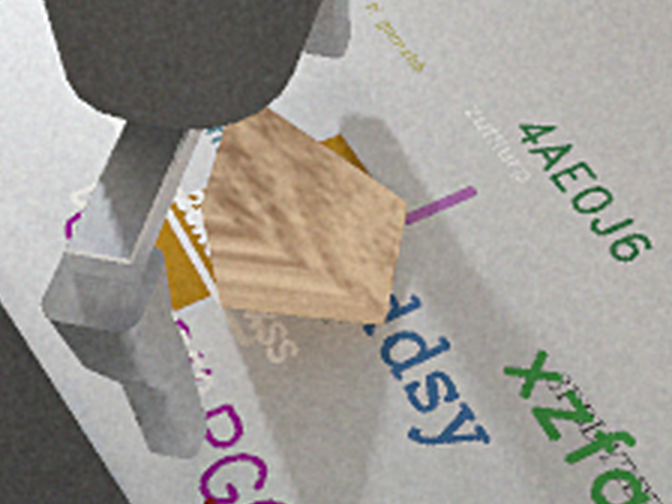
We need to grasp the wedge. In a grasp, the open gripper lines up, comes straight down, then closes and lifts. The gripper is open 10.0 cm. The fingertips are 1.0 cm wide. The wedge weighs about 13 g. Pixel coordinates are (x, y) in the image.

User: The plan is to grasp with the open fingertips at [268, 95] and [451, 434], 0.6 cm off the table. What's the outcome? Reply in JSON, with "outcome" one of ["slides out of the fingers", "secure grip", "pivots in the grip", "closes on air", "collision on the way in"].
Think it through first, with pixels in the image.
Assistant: Way in: clear.
The fingers overlap it by 2.1 cm from their tips.
They meet a corner or a slope.
That's too steep for friction to hold.
Answer: {"outcome": "slides out of the fingers"}
